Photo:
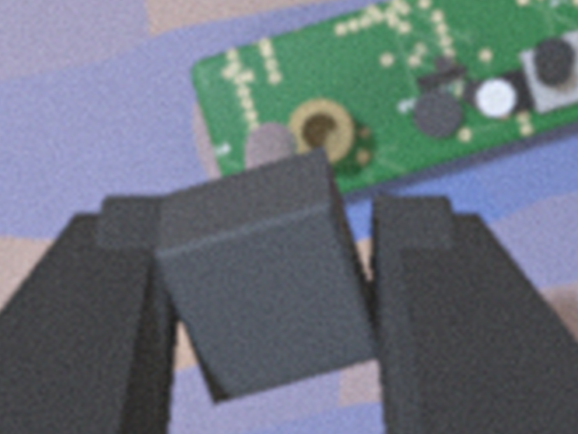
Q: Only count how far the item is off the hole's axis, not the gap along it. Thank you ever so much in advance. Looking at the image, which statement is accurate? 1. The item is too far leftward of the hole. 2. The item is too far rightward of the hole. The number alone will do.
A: 1
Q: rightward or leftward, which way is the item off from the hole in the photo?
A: leftward
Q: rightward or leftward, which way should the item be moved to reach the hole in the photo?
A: rightward
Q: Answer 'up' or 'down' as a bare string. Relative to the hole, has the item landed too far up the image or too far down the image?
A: down
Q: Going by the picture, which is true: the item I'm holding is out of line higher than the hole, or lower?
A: lower
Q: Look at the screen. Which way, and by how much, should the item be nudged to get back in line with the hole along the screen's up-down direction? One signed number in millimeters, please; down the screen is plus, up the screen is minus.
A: -1 mm
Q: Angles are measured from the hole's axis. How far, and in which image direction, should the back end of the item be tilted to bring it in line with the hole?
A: 2° to the left
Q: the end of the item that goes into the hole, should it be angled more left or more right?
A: right
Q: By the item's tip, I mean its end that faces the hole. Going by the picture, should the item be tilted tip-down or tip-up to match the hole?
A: tip-down
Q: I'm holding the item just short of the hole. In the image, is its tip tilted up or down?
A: Up
